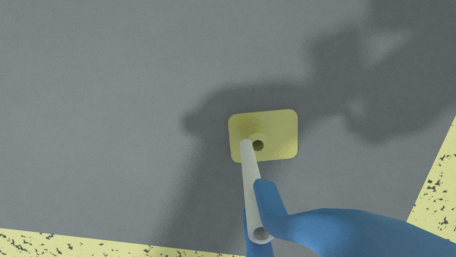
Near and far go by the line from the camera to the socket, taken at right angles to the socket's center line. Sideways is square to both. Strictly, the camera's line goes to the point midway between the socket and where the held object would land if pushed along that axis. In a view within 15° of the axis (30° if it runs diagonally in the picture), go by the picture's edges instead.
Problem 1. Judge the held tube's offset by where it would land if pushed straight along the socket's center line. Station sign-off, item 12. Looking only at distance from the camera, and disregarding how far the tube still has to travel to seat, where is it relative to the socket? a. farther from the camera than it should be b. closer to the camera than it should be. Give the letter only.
b
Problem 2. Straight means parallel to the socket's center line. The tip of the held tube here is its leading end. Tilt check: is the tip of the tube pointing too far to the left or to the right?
right
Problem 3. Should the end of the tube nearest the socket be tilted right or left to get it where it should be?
left
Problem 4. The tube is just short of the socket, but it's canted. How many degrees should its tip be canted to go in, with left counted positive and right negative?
+3°
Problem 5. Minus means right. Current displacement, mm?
7 mm
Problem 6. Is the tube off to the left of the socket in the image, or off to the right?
It's off to the left.
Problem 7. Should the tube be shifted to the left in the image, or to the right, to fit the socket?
It should be shifted to the right.
